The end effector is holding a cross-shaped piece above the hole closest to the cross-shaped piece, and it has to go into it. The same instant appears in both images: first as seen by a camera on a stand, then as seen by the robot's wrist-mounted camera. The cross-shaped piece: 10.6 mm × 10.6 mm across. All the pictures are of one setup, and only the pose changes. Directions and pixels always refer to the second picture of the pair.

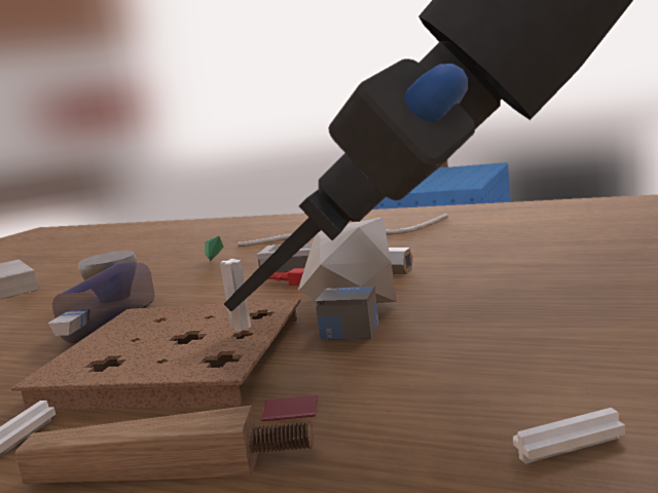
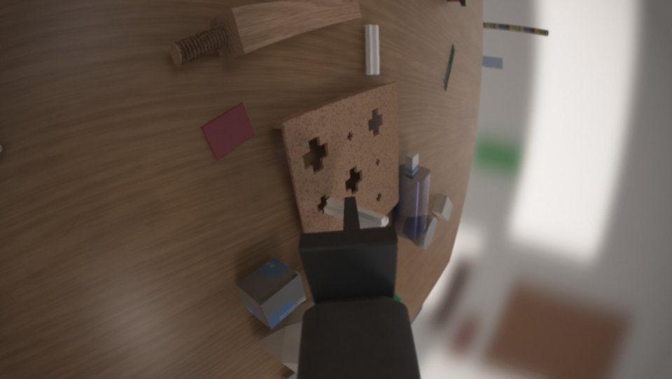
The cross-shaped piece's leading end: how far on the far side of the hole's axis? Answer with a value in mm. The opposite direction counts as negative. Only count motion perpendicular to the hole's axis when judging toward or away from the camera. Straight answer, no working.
0.0
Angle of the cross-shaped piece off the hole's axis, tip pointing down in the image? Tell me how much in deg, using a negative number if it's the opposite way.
0
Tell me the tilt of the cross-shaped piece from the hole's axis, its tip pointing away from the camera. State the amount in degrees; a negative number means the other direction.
0
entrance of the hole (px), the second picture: (324, 204)
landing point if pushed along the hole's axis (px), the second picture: (324, 204)
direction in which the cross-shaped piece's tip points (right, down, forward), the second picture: [-0.79, -0.25, 0.56]
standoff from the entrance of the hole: 3.7 mm

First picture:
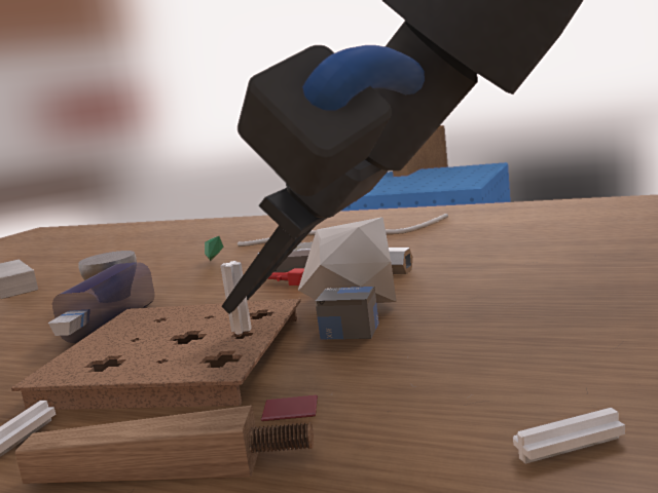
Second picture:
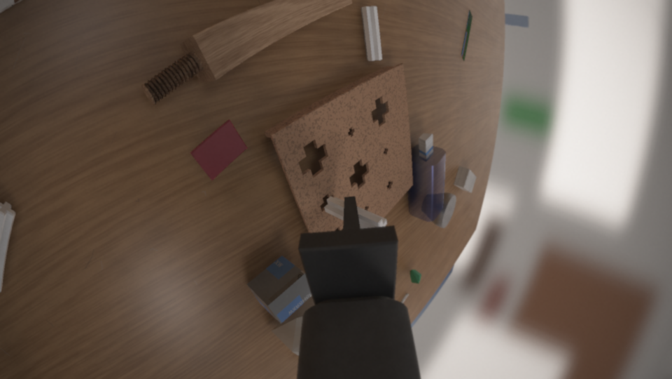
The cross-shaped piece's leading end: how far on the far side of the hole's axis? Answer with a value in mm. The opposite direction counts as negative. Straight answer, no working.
-0.5
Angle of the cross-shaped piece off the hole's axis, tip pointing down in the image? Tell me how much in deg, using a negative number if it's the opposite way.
0
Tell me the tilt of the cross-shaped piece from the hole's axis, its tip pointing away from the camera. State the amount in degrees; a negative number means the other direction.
0
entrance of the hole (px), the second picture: (327, 203)
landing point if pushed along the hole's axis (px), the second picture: (327, 202)
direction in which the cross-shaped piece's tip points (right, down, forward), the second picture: [-0.73, -0.30, 0.61]
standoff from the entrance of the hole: 2.4 mm
